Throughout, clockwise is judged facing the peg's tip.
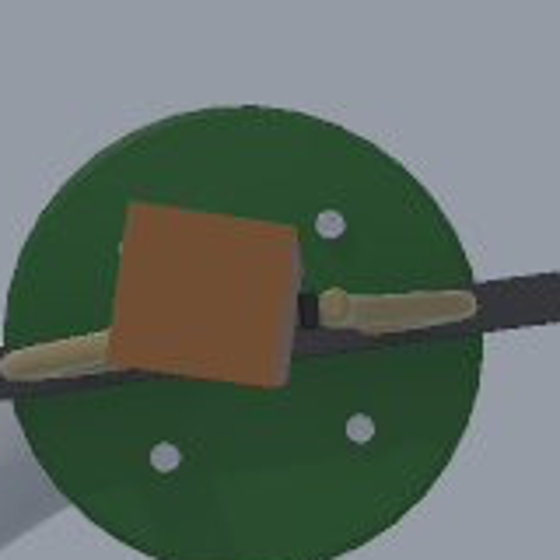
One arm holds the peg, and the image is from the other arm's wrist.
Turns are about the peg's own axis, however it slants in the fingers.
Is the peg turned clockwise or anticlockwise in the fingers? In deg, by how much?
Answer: clockwise, 16°
